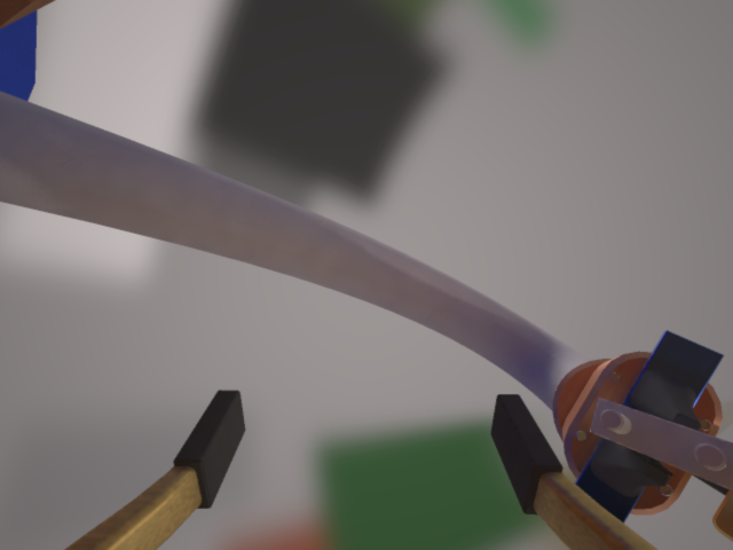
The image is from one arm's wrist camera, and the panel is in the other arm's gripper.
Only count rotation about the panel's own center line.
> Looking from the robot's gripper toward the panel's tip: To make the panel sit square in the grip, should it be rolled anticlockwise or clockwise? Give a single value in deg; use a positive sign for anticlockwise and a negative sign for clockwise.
+13
